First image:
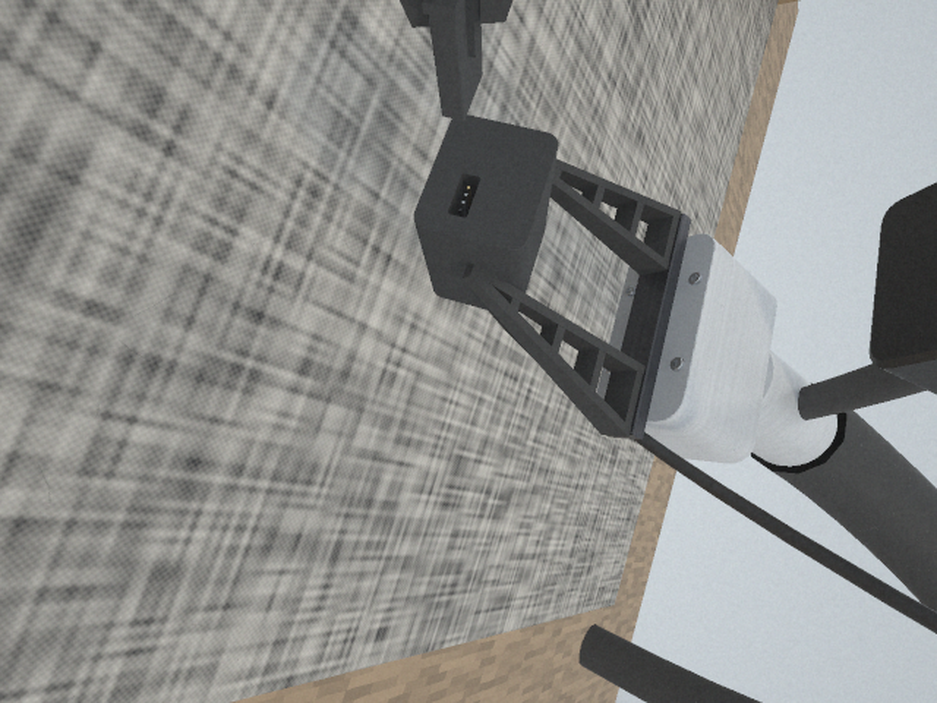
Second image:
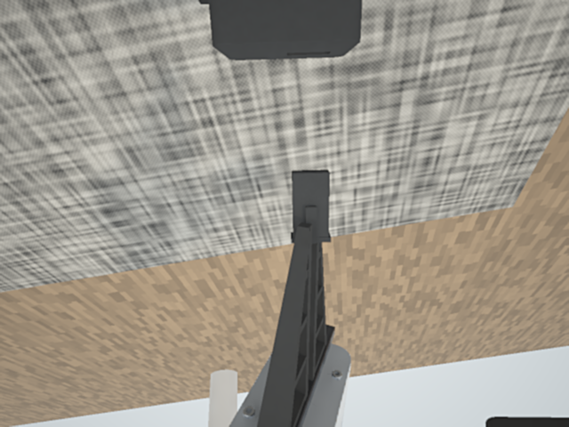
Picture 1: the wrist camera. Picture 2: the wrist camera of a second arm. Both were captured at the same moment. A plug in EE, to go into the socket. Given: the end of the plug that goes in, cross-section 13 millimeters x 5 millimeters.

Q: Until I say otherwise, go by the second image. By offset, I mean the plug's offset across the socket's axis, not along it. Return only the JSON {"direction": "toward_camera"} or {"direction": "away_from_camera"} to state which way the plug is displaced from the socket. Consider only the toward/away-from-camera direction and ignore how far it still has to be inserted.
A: {"direction": "toward_camera"}
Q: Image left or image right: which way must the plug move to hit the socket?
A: Image left
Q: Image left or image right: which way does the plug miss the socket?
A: Image right
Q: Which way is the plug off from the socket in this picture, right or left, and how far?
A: Right, 0.7 mm
